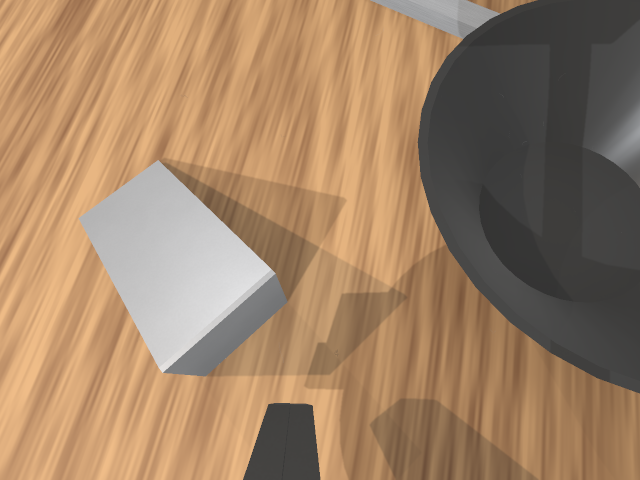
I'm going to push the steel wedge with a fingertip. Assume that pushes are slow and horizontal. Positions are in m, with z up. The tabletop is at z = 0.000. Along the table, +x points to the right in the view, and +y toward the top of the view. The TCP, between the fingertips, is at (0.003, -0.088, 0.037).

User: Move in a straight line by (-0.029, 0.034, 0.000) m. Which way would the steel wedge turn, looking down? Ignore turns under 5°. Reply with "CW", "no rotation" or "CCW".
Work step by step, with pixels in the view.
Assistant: The push goes from (291, 415) to (211, 308).
In the view, it goes mostly up.
The center of mass is at (188, 272). Projected to the push's height, it's at (170, 256).
The push's line passes through the center of mass.
Pushing up, through the center of mass, slides it with almost no turn.
Answer: no rotation

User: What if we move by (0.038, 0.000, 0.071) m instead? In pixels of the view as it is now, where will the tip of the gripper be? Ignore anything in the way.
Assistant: (505, 447)

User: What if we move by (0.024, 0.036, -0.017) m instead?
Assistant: (358, 312)

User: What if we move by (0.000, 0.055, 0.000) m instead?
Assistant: (294, 250)

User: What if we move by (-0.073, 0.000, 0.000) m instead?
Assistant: (64, 415)

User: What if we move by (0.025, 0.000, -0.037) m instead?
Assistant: (361, 409)

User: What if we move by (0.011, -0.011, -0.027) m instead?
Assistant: (324, 442)

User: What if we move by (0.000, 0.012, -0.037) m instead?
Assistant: (298, 378)

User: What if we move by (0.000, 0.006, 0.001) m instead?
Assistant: (291, 394)
